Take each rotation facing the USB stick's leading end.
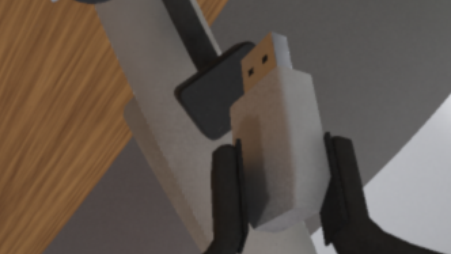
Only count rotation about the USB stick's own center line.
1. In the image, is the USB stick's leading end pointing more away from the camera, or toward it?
Away
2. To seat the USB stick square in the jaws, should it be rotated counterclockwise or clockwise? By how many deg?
Clockwise, 30°
